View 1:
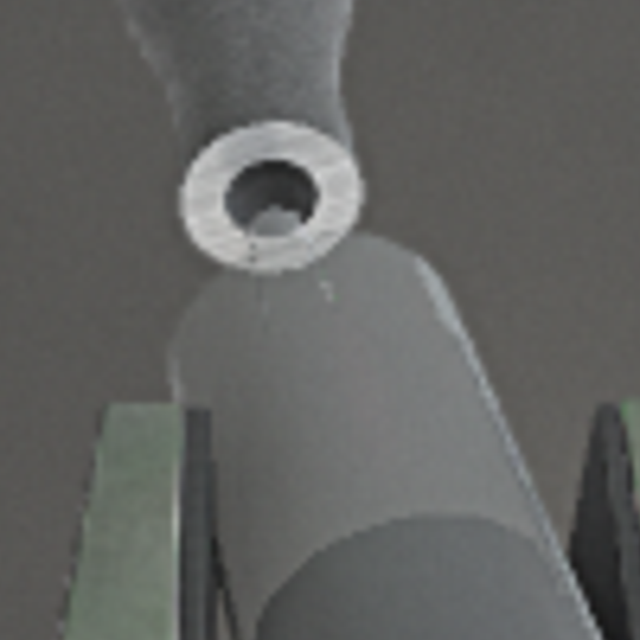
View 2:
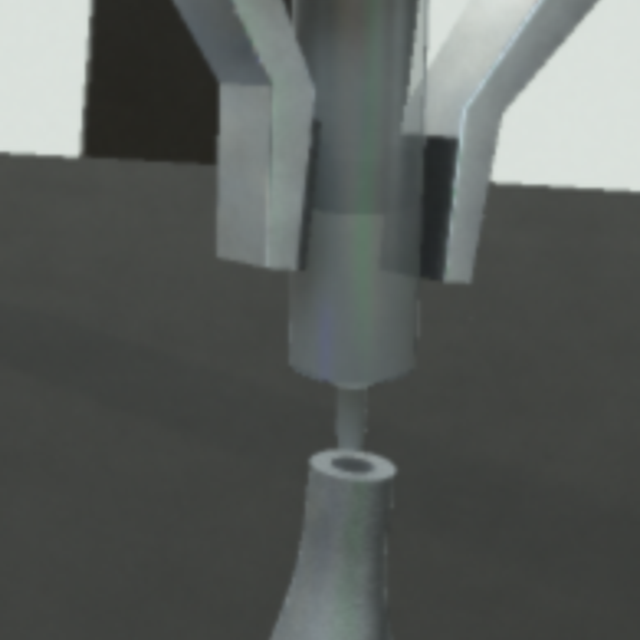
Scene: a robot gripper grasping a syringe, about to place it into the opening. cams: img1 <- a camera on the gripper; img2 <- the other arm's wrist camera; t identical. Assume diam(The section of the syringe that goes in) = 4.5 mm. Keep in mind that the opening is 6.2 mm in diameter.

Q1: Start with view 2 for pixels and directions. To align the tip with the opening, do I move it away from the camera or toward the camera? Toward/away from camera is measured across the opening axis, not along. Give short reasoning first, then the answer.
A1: View 2: tip at (350, 448), opening at (353, 465)
View 1: tip at (274, 231), opening at (271, 199)
Let g be the gap along the axis, d the offset away from view 2's camera, and s the offset to the right in view 2
s ≈ -0.6 mm
In view 2 it looks 2.2 mm out along the axis: 0.94 g + 0.33 d = 2.2
In view 1 it looks -0.2 mm across the axis (right is positive): -0.61 d - 0.79 s = -0.2
Solving: g = 2.0 mm, d = 1.1 mm
Answer: toward
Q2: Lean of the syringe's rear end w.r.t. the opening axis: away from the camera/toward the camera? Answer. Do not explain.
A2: toward
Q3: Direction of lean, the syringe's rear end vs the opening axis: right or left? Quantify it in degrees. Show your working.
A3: Tip at (350, 448)
50 mm back along its center line: (359, 86)
If it were straight, that would be at (392, 85)
The difference has a component of 32.3 px left
At about 7.71 px/mm, that's 32.3 / 7.71 = 4.2 mm
Its rear end leans asin(4.2 / 50) = 5° that way, so its tip points right
Answer: 5° left
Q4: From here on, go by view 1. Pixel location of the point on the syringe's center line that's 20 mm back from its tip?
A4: (341, 433)
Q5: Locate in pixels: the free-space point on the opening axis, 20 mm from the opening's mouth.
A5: (303, 398)
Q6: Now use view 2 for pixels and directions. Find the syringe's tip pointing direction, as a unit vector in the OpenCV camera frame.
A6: [-0.01, 0.95, 0.31]
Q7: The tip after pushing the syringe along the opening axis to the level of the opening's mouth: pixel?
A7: (349, 462)
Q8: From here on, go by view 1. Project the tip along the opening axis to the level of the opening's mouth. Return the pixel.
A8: (271, 214)
